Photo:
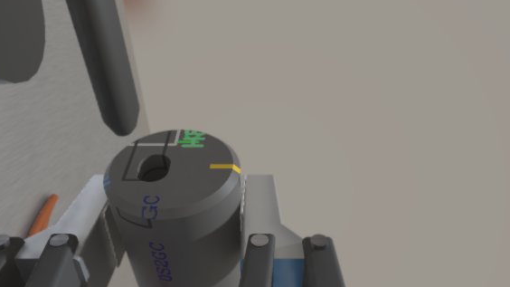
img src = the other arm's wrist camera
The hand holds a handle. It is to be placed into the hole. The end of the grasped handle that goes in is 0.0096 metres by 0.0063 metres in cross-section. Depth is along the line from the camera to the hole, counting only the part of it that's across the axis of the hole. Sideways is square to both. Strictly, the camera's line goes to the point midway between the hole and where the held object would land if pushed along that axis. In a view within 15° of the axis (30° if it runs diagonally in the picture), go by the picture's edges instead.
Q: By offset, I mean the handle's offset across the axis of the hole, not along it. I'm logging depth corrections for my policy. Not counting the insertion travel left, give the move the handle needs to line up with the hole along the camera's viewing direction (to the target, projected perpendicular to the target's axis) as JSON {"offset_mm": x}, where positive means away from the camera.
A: {"offset_mm": 14.3}

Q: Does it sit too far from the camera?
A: No.

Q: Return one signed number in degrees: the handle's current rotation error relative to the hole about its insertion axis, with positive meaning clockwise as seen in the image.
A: 12

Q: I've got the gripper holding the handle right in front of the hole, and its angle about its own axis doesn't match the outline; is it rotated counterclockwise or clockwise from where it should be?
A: It's rotated 12° clockwise from where it should be.

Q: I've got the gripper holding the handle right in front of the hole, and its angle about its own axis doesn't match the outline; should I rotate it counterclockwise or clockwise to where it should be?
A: Rotate it 12° counterclockwise.

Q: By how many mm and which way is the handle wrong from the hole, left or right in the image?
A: 4.3 mm left
